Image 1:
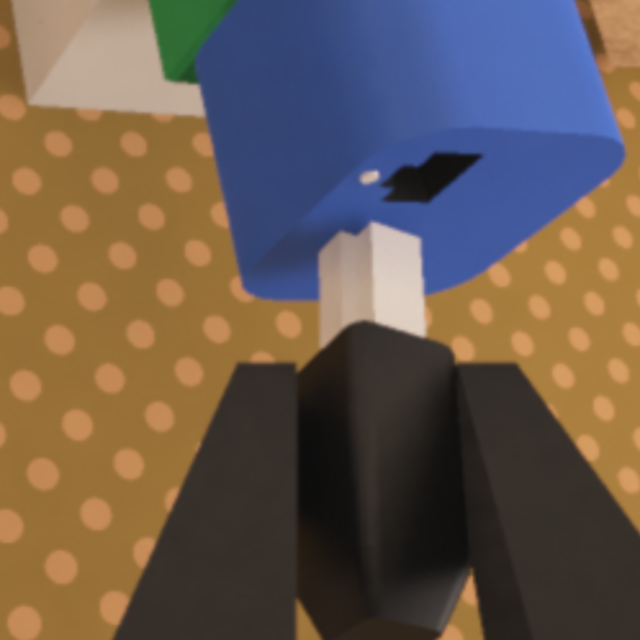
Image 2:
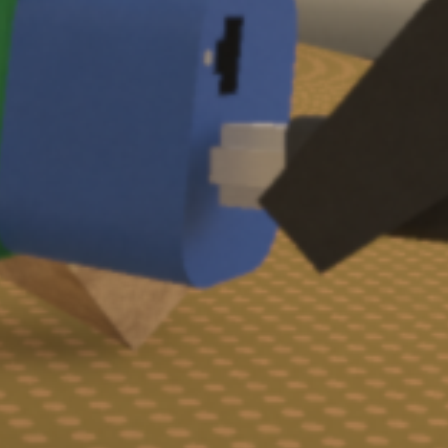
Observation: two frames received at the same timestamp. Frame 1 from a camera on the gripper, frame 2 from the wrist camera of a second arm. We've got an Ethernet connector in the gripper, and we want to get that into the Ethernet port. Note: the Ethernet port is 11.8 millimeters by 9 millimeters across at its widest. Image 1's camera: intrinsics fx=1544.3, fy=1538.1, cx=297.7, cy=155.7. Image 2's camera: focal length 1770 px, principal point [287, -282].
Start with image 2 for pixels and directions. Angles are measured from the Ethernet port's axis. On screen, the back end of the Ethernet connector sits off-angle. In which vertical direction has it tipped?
Up
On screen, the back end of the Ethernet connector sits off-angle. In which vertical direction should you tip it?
Down
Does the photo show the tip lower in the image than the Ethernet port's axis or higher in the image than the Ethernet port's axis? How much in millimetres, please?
Lower, 15.4 mm
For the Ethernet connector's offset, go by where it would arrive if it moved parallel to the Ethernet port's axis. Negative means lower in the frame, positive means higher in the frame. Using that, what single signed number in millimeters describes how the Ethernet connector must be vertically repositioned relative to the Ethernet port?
+15.4 mm
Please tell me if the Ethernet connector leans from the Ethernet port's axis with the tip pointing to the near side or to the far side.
Far side
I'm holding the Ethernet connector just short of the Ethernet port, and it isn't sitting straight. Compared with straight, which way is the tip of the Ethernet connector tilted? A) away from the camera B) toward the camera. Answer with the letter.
A
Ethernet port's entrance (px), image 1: [431, 178]
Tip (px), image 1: [369, 253]
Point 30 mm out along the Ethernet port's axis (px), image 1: [503, 434]
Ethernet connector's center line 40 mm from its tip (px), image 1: [381, 570]
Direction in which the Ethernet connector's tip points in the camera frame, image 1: [0.00, -0.77, 0.63]
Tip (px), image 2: [234, 163]
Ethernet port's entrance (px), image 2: [231, 55]
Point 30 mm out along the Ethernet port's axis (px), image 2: [421, 80]
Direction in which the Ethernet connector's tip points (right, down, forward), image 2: [-0.76, 0.10, 0.64]
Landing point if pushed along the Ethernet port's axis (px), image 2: [223, 161]
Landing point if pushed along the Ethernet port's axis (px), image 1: [366, 239]
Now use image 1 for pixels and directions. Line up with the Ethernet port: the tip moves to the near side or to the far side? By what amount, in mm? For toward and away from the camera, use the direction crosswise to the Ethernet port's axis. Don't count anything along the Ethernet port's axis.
Near side, 12.7 mm
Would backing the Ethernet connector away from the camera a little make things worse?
Yes
